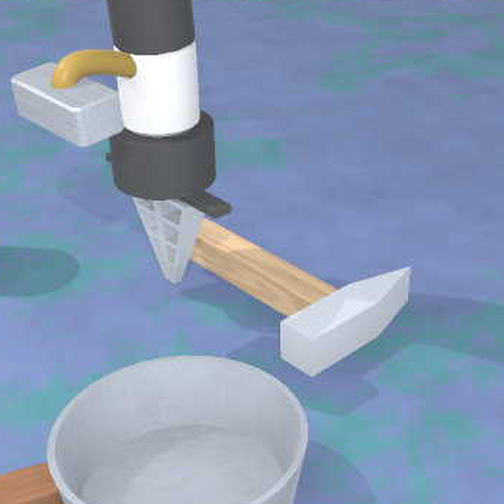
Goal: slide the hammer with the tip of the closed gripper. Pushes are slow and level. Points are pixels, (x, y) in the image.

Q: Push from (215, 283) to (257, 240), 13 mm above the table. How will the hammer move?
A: It slides, and turns clockwise by about 20° (seen from above).
